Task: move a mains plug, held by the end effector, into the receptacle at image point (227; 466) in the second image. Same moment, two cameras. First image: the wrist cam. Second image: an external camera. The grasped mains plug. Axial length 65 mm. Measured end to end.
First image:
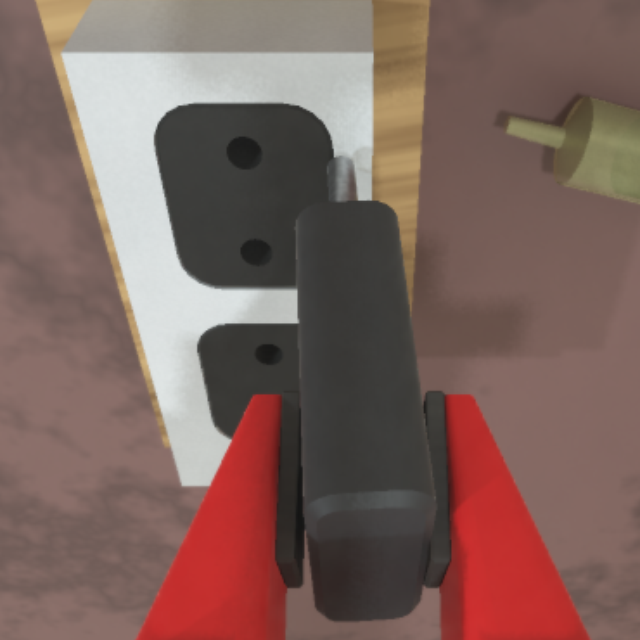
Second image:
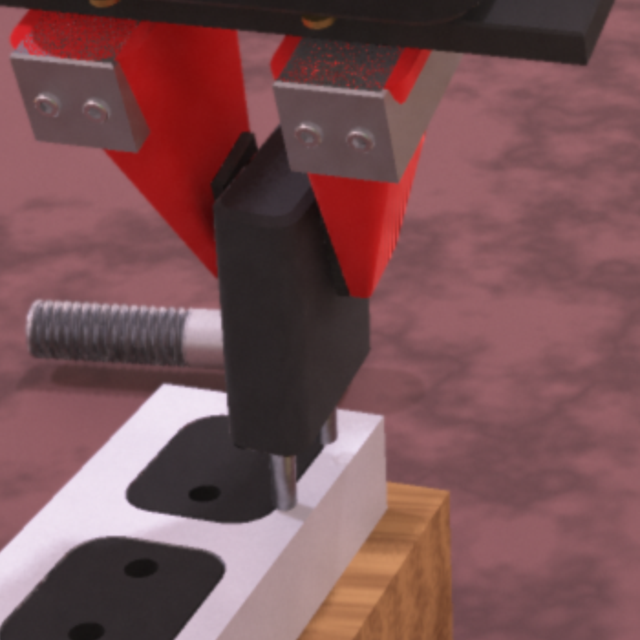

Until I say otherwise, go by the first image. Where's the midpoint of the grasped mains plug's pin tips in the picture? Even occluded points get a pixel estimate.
(341, 213)
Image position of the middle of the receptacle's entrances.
(250, 205)
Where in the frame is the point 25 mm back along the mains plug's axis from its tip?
(350, 325)
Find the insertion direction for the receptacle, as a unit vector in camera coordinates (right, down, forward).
[0.00, -0.75, 0.66]
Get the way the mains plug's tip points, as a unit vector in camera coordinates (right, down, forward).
[-0.07, -0.83, 0.55]
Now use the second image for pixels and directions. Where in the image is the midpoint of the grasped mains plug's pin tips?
(305, 471)
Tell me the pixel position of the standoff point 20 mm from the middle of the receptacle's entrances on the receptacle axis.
(220, 368)
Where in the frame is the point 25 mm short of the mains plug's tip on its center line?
(300, 358)
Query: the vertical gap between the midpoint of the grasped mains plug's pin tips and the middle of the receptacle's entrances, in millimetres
1.7
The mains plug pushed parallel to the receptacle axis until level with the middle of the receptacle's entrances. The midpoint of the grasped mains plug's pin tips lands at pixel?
(306, 479)
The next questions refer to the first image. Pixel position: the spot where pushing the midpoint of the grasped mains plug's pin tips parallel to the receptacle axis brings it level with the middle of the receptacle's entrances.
(342, 207)
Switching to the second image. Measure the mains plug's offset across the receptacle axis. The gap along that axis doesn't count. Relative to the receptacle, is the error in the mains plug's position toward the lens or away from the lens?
Toward the lens
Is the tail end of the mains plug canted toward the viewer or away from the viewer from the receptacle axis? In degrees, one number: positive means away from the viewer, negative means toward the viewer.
-9
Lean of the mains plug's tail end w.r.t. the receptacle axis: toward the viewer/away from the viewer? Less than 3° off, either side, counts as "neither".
Toward
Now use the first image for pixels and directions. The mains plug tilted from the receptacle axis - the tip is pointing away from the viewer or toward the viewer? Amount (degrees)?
7° toward
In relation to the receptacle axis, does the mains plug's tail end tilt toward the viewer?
No
